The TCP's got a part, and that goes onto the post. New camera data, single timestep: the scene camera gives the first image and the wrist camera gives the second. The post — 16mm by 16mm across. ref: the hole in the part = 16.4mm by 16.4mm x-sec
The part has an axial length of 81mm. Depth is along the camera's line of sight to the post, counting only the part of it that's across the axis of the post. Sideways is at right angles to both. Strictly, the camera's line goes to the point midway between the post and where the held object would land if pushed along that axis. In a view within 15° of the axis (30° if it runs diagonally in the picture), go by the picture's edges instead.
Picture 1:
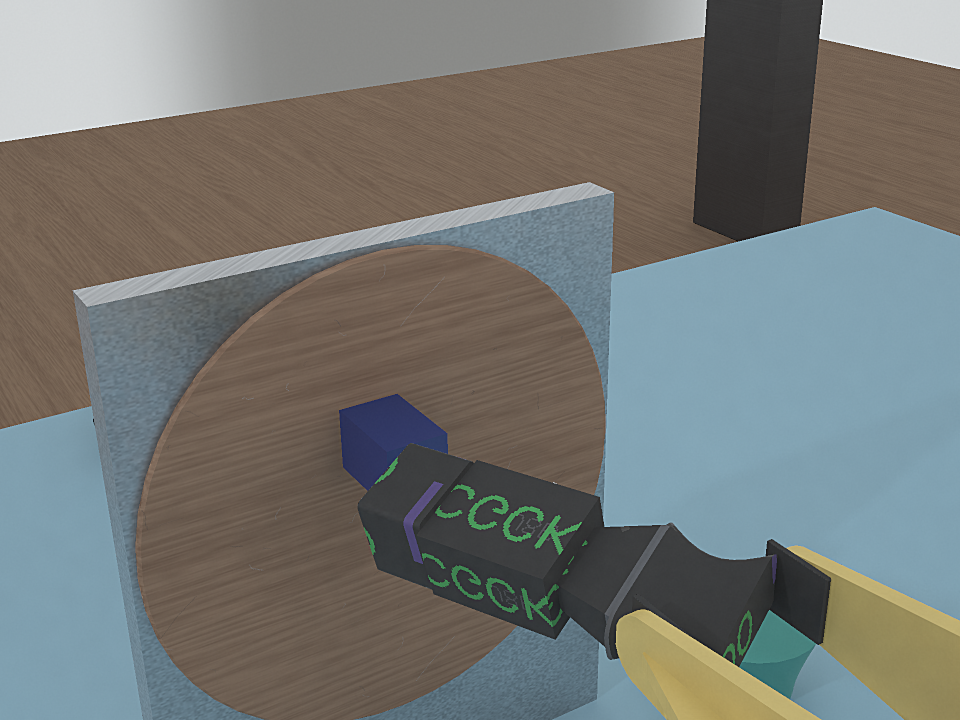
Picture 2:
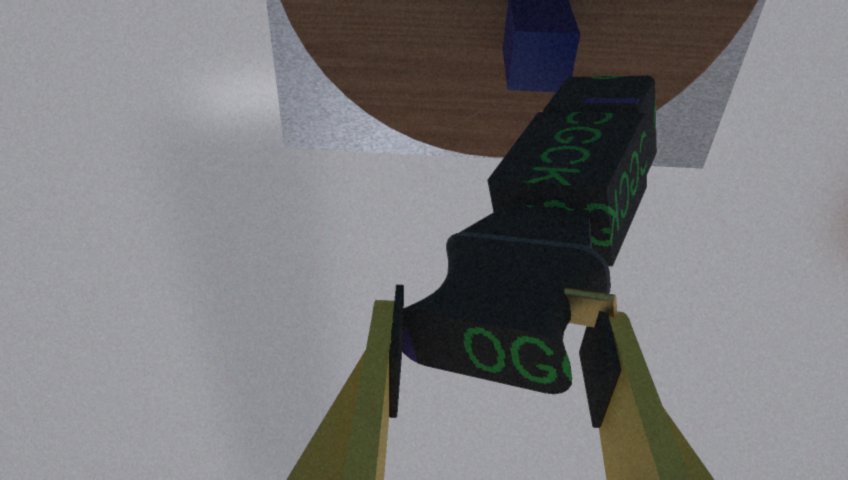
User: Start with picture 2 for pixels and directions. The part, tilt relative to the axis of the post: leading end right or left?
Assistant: Right

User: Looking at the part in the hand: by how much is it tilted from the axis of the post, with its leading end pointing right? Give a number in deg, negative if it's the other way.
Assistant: 23

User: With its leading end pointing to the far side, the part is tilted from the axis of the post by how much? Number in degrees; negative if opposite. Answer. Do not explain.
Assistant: 10

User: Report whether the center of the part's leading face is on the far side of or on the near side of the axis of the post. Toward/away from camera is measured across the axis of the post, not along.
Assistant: Far side

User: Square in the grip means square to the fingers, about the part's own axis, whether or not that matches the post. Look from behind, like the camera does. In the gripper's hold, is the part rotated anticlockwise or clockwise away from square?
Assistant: It's rotated anticlockwise by 16 degrees.

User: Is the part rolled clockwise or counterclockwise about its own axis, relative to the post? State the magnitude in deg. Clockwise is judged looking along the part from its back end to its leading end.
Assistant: 16° counterclockwise

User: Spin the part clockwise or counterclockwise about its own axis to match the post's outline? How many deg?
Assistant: 16° clockwise
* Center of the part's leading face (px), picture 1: (394, 506)
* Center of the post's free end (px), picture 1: (418, 472)
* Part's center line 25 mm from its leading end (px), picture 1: (492, 539)
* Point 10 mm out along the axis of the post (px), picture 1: (440, 491)
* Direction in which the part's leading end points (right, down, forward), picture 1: [-0.84, -0.21, 0.50]
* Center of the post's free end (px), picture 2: (542, 63)
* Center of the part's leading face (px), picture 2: (610, 116)
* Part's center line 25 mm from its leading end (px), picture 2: (580, 170)
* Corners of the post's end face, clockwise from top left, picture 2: (515, 31), (580, 34), (568, 93), (507, 90)
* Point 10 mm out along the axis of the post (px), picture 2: (547, 81)
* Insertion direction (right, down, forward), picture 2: [0.03, -0.65, 0.76]
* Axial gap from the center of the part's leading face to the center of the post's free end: 17 mm
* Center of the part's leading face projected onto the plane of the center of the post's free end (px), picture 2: (599, 83)
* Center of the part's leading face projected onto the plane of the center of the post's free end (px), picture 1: (358, 472)
